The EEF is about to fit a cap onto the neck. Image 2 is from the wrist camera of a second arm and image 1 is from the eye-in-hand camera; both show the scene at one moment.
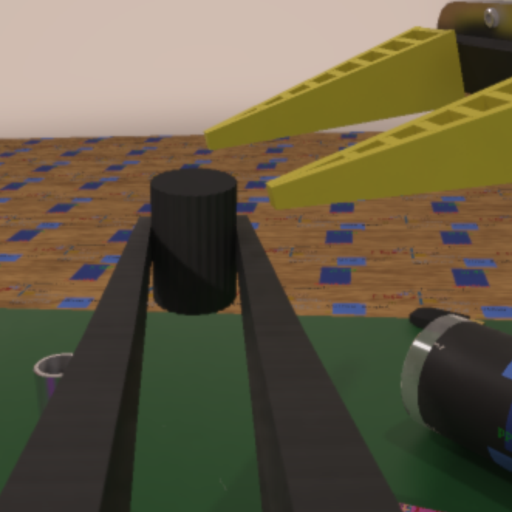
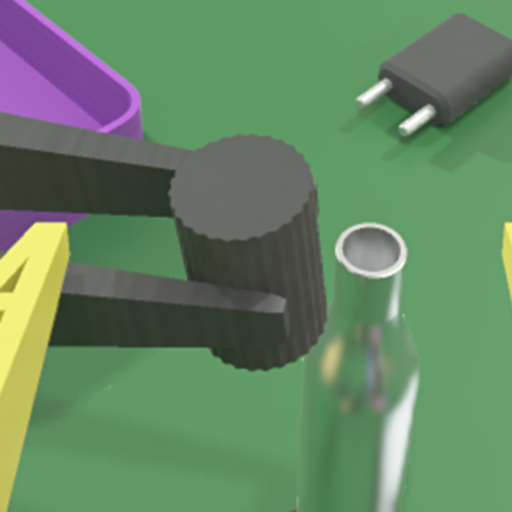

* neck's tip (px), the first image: [59, 364]
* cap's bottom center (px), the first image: [194, 295]
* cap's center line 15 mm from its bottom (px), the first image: [194, 235]
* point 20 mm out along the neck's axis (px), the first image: [52, 288]
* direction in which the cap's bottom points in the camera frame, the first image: [0.00, 0.95, 0.31]
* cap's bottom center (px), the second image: [262, 315]
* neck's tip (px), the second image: [371, 248]
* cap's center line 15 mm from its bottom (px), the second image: [251, 248]
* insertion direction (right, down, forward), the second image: [-0.02, 0.81, 0.59]
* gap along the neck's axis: 21 mm
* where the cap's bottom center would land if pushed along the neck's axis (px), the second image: [262, 400]
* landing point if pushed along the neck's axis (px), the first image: [199, 379]
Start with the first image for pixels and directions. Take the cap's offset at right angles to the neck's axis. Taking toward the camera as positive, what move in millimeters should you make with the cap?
-16 mm
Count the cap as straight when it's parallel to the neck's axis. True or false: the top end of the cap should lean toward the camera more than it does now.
False
